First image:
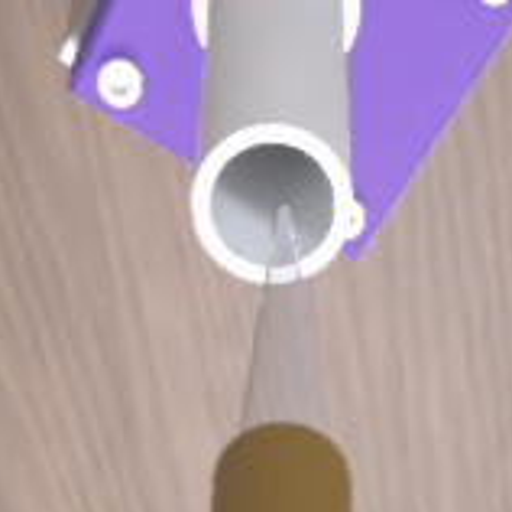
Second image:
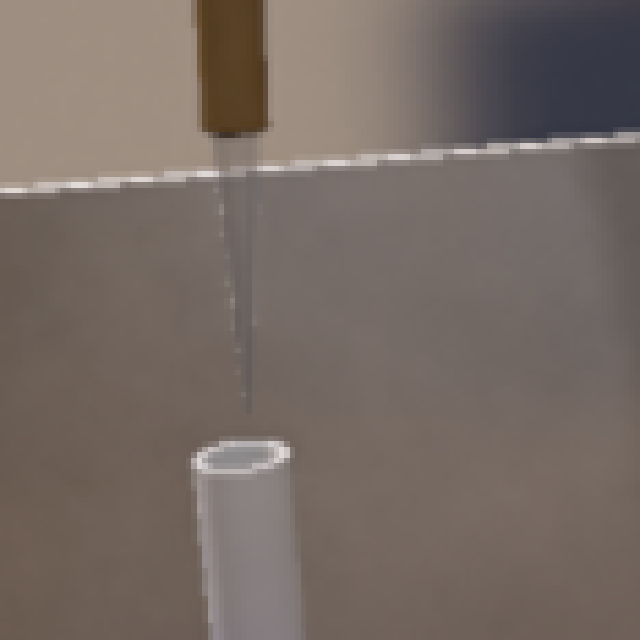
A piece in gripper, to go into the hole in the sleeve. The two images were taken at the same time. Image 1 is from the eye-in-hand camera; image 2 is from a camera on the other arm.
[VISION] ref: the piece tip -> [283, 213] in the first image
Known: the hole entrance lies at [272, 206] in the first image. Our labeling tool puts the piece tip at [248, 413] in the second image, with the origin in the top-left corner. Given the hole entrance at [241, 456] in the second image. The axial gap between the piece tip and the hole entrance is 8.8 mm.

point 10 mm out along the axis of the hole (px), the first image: [271, 255]
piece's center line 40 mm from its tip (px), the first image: [282, 419]
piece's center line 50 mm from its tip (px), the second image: [235, 129]
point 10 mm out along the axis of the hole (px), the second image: [236, 402]
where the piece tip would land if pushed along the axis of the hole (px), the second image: [253, 461]
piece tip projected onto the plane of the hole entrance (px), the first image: [283, 171]
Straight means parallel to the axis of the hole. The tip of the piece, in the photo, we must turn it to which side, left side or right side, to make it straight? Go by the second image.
right
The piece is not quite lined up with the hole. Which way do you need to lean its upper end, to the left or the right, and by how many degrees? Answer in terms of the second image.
To the left, 3°
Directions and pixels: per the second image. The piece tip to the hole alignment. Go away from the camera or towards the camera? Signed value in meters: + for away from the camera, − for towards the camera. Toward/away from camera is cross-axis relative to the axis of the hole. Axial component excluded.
0.0034
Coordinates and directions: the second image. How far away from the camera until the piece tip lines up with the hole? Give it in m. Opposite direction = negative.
0.0034
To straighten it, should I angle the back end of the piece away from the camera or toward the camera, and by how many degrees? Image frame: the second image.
Away from the camera, 2 degrees
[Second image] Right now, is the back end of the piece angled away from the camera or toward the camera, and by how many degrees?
Toward the camera, 2 degrees
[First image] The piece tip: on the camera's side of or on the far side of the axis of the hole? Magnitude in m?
camera's side, 0.0038 m
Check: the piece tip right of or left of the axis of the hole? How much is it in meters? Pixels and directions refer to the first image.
right, 0.0012 m
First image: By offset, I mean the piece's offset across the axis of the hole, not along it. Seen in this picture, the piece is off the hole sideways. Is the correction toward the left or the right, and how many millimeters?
Toward the left, 1.2 mm
